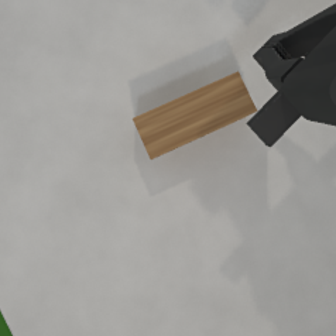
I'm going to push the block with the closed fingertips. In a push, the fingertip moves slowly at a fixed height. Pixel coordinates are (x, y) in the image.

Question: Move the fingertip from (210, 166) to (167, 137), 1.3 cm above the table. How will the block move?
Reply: It slides, and turns clockwise by about 25° (seen from above).
